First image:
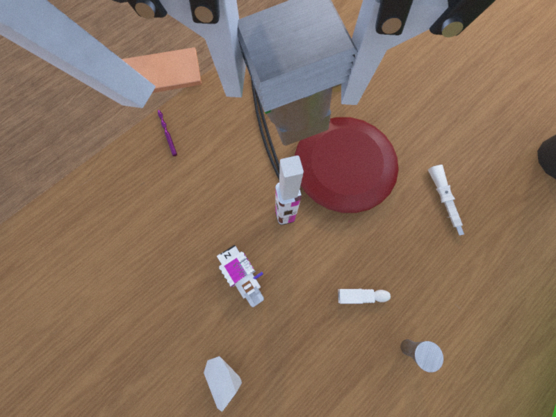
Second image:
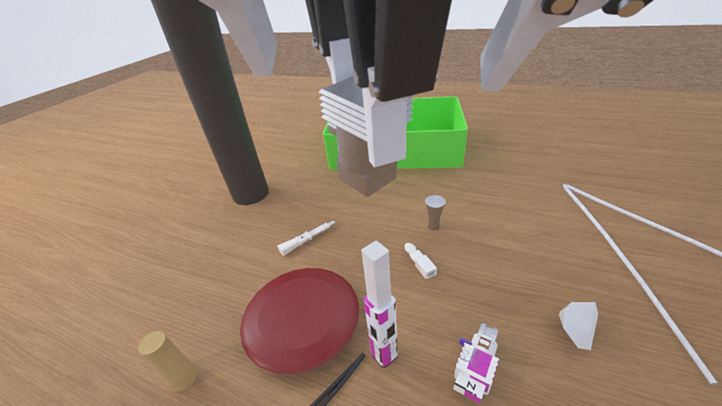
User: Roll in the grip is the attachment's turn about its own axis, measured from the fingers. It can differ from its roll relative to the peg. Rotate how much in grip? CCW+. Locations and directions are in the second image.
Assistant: -24°
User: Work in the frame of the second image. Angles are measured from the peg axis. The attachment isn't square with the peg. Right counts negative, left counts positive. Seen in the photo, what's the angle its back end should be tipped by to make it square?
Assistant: 4°
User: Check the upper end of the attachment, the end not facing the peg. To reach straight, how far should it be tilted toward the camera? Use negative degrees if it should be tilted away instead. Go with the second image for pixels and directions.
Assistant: -5°
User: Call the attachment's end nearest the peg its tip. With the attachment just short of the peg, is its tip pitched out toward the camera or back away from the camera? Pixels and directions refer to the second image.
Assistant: Back away from the camera
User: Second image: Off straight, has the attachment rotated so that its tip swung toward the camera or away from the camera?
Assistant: Away from the camera
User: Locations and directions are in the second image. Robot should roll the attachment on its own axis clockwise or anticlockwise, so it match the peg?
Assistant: clockwise
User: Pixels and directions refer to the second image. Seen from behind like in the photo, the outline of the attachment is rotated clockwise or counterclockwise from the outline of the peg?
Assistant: counterclockwise
